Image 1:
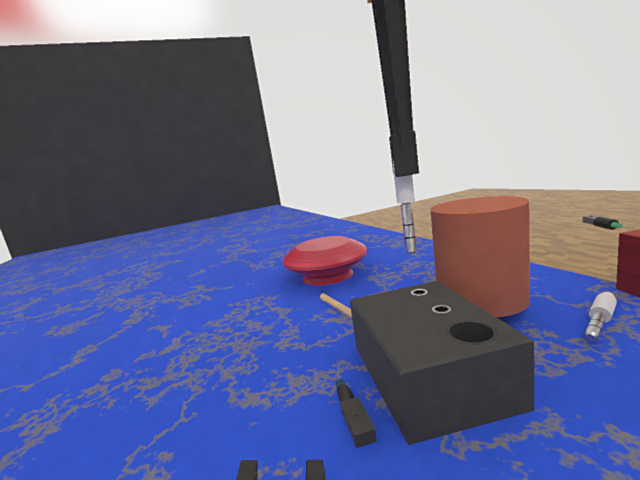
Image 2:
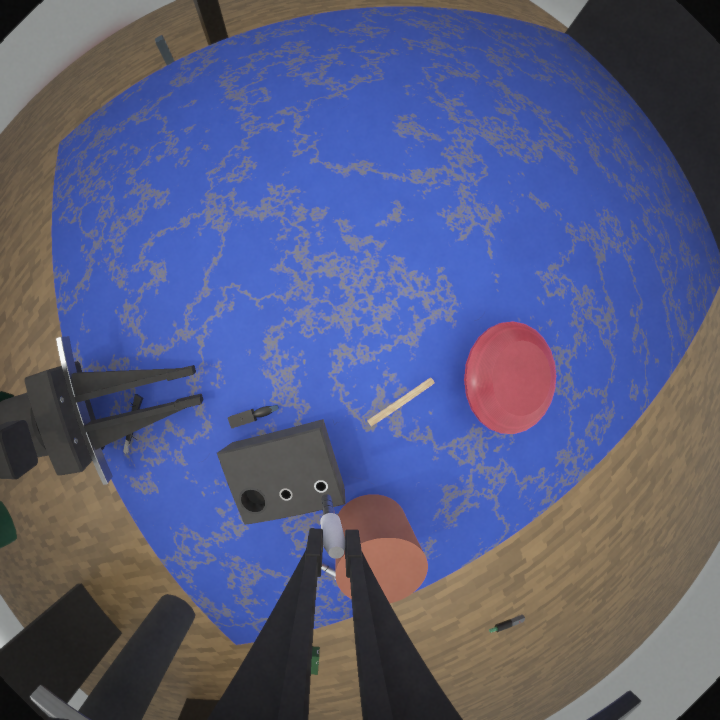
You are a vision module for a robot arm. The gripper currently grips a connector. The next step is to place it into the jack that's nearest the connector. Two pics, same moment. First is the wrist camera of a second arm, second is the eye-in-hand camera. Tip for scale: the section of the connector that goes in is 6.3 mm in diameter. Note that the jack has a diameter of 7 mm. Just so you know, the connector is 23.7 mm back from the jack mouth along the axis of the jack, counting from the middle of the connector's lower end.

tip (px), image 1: (411, 252)
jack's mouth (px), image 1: (419, 292)
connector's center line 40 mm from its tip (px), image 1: (404, 185)
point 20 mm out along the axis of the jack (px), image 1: (416, 260)
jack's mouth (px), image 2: (321, 486)
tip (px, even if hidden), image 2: (326, 498)
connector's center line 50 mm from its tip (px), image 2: (334, 541)
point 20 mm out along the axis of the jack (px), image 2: (319, 498)
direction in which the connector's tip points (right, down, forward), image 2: [-0.17, 0.03, 0.98]
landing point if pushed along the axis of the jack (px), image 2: (327, 484)
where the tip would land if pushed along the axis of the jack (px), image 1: (414, 289)

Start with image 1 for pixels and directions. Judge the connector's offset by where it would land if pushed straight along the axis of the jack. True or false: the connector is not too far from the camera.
False

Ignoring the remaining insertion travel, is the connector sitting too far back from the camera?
Yes.

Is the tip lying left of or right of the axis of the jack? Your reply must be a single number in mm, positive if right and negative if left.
-2

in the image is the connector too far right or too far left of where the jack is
too far left
